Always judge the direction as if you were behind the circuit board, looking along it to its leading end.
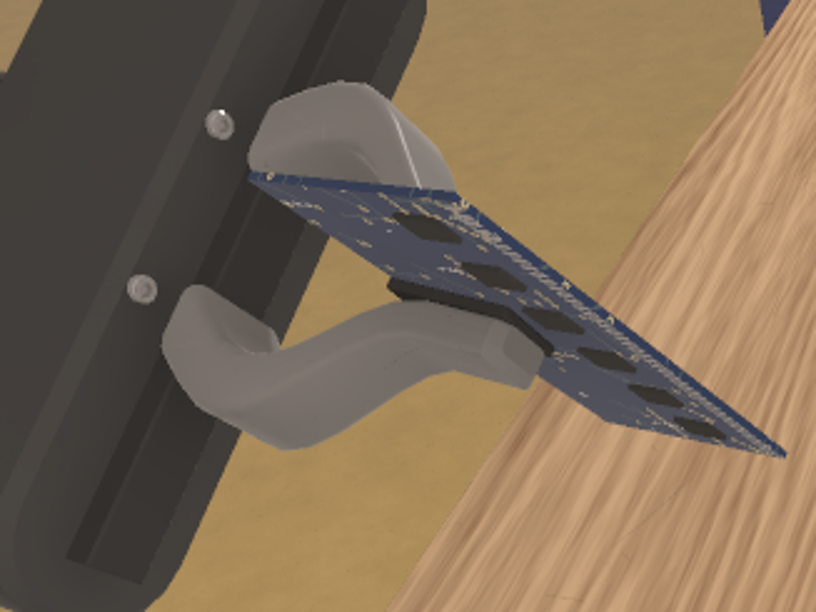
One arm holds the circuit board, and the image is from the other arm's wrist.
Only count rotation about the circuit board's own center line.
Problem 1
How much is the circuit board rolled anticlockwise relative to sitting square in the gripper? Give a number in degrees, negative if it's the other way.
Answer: 0
